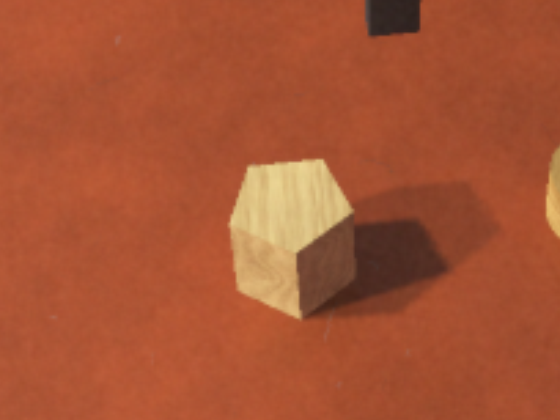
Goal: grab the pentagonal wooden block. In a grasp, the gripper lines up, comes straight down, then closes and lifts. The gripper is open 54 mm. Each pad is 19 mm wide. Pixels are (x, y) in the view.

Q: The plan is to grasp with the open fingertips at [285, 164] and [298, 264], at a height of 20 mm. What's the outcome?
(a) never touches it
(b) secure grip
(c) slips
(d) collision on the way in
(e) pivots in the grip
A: d
